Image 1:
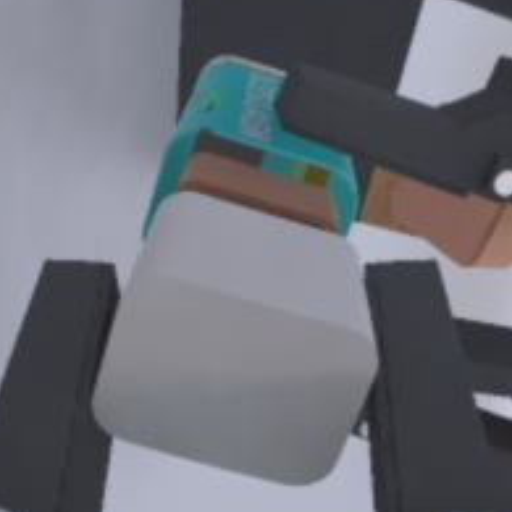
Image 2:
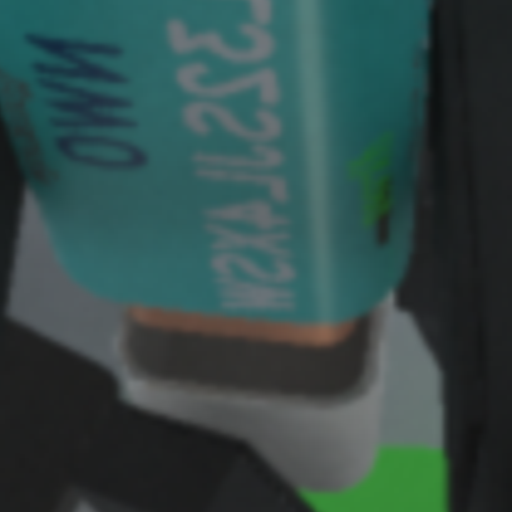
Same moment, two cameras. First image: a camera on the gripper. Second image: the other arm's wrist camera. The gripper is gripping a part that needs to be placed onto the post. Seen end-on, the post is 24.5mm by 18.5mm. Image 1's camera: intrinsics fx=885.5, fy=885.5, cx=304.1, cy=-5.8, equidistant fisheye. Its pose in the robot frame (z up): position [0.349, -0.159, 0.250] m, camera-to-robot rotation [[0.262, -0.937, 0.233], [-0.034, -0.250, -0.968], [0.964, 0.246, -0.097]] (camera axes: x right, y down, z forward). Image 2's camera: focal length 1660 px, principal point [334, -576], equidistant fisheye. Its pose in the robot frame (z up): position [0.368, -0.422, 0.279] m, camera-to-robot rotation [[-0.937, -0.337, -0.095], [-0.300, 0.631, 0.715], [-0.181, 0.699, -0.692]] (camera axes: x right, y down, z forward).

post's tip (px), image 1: [244, 255]
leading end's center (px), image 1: [243, 285]
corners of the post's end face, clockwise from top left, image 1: [181, 174], [344, 224], [304, 330], [148, 284]
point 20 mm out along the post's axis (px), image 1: [236, 319]
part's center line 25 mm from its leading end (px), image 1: [232, 380]
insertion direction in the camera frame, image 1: [-0.01, -0.12, 0.99]
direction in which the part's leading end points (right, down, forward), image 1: [-0.02, -0.12, 0.99]
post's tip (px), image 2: [256, 204]
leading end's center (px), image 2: [261, 255]
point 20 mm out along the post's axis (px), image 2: [268, 294]
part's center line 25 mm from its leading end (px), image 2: [273, 352]
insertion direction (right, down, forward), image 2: [-0.02, -0.80, -0.60]
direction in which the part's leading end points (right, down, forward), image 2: [-0.01, -0.80, -0.60]
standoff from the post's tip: 9.8 mm
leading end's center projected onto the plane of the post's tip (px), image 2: [255, 207]
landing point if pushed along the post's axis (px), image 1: [246, 256]
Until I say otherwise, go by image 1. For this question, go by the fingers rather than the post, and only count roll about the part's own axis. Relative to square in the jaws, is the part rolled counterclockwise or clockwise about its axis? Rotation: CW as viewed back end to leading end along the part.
clockwise
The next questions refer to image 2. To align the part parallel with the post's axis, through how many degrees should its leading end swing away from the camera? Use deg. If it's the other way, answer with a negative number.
0.2
